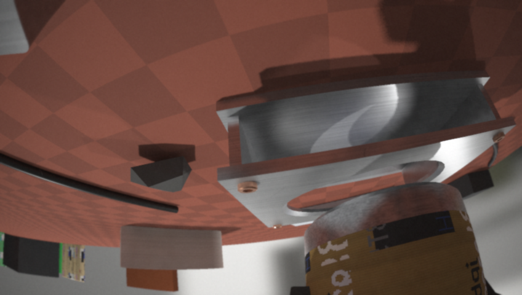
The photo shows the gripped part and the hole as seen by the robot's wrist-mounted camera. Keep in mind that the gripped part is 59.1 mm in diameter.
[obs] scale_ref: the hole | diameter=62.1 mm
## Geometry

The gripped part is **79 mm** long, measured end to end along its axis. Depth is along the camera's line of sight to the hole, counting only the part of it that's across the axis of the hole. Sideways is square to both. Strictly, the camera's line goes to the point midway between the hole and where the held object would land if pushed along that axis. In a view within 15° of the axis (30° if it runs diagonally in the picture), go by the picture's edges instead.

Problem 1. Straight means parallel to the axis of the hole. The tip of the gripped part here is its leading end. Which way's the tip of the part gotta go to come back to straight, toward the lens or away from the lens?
Toward

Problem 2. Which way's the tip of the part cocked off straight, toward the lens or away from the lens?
Away

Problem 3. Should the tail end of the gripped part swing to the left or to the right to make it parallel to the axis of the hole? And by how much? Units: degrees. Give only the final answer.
Right, 0.4 degrees

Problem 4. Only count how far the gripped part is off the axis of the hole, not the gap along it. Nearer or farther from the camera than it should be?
nearer

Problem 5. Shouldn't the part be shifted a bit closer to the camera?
No

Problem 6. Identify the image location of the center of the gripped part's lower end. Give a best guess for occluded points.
(383, 221)

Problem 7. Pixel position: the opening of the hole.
(365, 195)

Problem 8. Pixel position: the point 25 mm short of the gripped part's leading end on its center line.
(394, 288)

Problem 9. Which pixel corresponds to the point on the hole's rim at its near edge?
(357, 176)

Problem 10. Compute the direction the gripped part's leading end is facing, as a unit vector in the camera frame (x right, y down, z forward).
[0.02, -0.78, 0.63]

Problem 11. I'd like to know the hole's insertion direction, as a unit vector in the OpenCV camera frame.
[-0.10, -0.89, 0.45]

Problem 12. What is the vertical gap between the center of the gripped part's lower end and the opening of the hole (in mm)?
11.8 mm

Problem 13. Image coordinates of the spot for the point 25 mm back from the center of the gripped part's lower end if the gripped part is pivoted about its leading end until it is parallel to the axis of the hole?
(394, 287)

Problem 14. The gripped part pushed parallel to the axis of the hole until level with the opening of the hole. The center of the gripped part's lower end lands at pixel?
(376, 191)
